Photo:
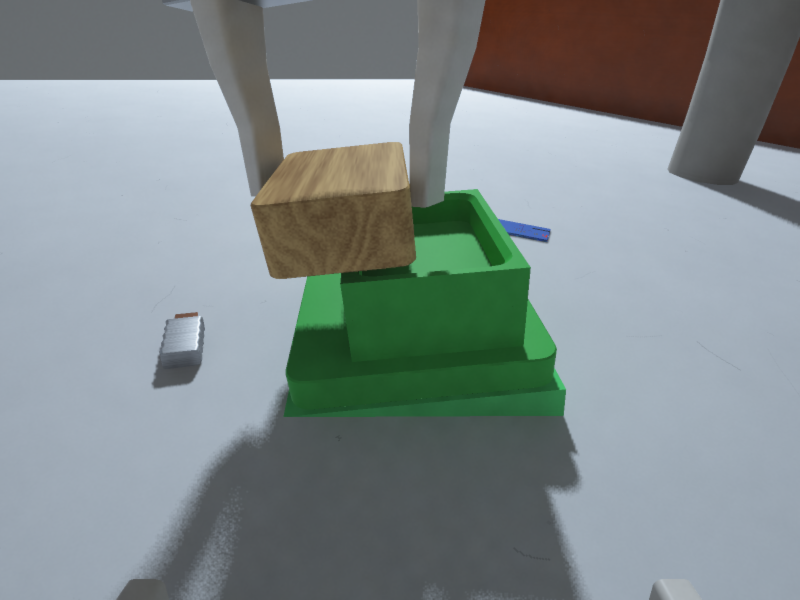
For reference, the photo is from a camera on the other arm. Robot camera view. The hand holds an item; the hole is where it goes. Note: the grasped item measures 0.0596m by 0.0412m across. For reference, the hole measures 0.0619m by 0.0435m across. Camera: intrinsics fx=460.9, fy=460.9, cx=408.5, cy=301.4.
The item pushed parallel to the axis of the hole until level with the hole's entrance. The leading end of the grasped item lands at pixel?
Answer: (349, 238)

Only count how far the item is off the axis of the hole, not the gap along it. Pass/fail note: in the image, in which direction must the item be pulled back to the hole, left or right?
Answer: Right

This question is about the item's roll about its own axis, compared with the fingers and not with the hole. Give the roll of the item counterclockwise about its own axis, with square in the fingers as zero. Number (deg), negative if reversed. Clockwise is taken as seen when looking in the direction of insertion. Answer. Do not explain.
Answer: 29

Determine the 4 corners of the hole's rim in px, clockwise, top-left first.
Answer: (359, 202), (468, 193), (509, 261), (357, 274)

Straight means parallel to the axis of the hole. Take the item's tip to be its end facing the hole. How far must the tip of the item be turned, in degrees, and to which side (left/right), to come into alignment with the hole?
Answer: 2 degrees, left

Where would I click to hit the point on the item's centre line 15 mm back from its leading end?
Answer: (341, 187)

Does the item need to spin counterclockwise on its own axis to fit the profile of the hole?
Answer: yes

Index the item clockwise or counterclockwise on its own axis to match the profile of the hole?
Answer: counterclockwise

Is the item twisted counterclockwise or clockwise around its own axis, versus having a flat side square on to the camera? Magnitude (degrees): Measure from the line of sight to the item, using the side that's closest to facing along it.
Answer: 7° clockwise

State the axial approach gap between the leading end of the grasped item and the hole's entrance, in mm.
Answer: 2

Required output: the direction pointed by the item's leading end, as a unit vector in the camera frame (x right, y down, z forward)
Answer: [0.09, 0.86, 0.51]

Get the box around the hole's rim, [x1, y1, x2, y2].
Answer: [357, 193, 509, 274]

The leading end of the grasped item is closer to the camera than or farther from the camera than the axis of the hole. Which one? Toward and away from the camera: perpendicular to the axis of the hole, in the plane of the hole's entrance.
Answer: closer

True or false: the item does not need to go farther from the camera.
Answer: False
